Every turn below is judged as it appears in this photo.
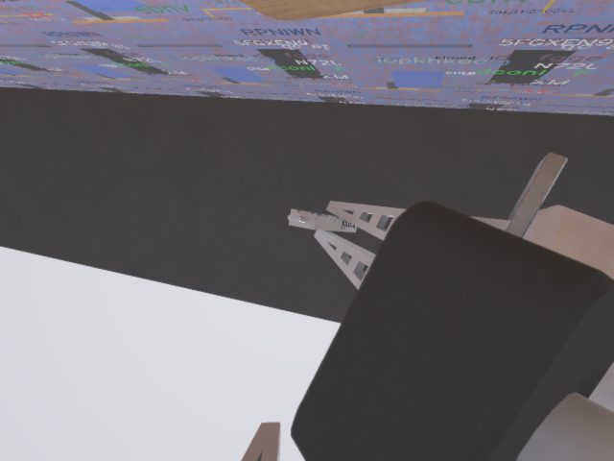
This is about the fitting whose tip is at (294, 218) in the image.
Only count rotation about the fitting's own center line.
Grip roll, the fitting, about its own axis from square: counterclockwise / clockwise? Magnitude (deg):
Counterclockwise, 16°
